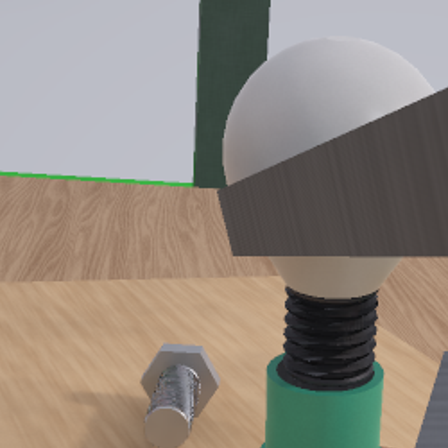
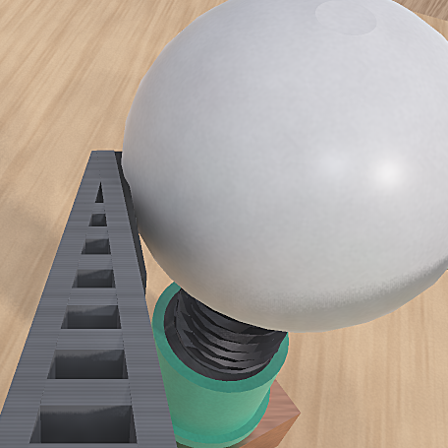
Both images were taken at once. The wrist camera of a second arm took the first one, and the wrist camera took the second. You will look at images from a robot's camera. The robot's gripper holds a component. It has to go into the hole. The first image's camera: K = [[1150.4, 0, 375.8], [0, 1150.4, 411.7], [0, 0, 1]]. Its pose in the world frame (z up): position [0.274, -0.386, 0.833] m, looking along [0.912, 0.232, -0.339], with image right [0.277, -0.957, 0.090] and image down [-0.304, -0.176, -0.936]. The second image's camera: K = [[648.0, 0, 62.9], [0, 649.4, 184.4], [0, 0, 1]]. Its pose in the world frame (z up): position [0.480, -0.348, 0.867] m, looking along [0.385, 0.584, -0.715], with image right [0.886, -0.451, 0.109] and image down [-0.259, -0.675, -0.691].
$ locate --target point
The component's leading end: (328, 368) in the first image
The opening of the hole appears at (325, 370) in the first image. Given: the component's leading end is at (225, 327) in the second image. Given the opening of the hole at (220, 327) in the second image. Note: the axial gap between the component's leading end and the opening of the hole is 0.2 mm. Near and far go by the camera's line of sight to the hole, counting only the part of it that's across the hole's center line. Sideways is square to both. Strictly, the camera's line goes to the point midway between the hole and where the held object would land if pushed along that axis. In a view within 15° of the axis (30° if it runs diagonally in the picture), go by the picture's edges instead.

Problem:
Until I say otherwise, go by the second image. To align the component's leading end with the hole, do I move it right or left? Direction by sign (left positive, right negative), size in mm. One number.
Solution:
1
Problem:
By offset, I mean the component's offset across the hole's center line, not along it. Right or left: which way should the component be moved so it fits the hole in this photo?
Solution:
left
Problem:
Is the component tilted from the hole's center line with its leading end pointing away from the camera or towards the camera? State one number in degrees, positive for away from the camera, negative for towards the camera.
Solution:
0.1
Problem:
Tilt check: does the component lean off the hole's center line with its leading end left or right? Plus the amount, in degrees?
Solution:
left, 0.1 degrees
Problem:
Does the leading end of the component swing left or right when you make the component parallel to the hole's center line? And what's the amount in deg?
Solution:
right, 0.1 degrees
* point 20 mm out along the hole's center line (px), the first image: (328, 303)
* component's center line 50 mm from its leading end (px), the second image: (276, 195)
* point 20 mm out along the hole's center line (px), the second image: (236, 283)
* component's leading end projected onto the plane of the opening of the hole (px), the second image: (225, 327)
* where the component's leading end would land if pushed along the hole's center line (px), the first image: (328, 369)
